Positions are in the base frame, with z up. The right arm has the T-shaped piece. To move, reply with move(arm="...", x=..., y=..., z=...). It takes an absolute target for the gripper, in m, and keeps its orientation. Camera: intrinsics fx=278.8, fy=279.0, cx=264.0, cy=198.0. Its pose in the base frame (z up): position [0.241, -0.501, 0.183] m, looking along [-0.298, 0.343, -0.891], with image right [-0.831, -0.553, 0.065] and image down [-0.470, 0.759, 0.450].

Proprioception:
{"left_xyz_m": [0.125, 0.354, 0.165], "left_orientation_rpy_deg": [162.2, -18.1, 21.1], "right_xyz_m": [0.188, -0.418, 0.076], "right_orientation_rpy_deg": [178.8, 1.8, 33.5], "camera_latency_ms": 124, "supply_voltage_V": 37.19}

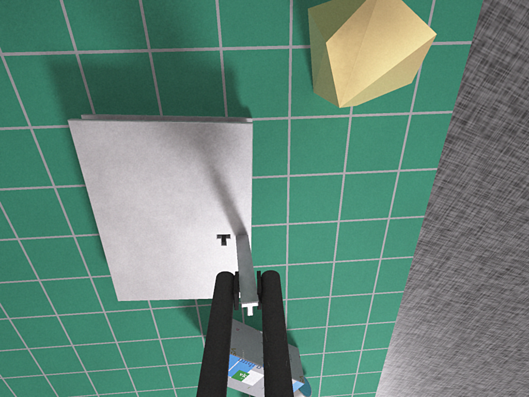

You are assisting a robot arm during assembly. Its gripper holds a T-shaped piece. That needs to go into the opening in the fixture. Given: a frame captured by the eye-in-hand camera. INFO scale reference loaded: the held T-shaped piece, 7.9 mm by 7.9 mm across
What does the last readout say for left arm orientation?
[162.2, -18.1, 21.1]
